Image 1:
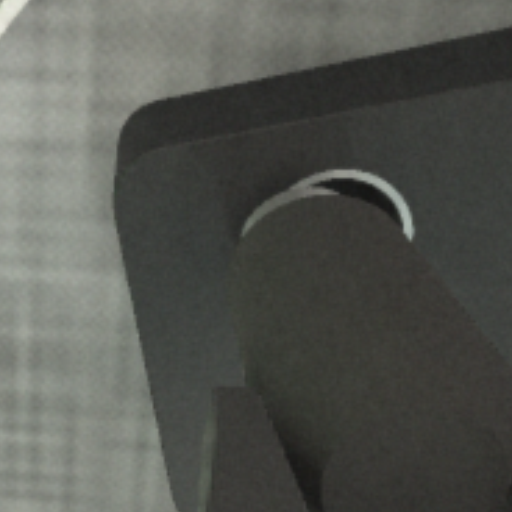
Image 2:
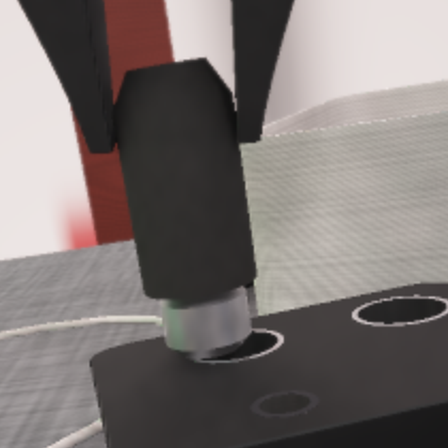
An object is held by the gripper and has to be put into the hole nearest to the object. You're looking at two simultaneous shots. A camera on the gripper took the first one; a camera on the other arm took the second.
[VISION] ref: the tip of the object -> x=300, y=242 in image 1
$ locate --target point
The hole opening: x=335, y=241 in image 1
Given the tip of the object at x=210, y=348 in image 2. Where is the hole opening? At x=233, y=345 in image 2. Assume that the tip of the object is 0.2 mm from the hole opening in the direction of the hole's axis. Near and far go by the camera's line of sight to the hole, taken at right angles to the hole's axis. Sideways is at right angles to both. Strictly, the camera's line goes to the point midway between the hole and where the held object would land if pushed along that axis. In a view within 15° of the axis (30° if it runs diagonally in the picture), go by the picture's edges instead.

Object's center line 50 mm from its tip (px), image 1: x=394, y=444
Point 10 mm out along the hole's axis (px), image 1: x=351, y=268
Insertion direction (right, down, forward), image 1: [0.09, -0.43, 0.90]
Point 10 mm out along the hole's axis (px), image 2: x=227, y=299
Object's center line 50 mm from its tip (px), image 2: x=170, y=97
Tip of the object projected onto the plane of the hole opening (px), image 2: x=210, y=349
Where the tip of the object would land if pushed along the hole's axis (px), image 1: x=299, y=241

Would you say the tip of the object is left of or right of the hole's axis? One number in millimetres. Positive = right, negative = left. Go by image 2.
-5

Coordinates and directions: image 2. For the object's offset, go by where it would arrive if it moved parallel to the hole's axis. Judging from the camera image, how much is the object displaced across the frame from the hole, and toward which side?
5 mm toward the left

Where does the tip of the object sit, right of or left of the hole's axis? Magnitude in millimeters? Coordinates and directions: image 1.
Left, 4 mm

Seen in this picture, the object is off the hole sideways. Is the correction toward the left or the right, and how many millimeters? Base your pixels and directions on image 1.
Toward the right, 4 mm
